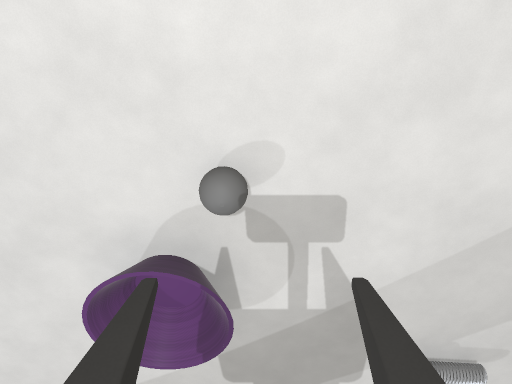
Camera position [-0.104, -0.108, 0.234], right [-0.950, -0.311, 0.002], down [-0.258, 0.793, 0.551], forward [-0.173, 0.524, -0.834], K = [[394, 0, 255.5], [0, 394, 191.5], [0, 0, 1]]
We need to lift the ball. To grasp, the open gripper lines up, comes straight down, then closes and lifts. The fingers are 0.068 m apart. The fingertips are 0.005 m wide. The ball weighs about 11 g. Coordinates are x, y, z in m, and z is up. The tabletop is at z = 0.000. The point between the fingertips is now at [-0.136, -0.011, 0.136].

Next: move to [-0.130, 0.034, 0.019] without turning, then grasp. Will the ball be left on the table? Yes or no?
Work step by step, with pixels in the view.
Open fingertips: [173, 192] and [276, 192]
Their height above the table: 0.019 m
Way in: clear.
The fingers overlap it by 0.013 m from their tips.
Width at the pads: 0.031 m
Once gripped, the pads press on it about 10° from head-on.
Weight: about 11 g
Center of mass: [223, 190], 0.001 m horizontally from the middle of where it's gripped
The pads can hold that.
Answer: No

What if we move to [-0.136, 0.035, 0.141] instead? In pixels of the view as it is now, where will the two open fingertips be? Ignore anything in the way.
[134, 367] and [304, 366]

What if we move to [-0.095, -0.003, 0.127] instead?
[44, 253] and [233, 253]

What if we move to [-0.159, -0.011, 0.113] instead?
[224, 251] and [390, 251]

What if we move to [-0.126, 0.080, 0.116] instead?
[113, 369] and [247, 368]
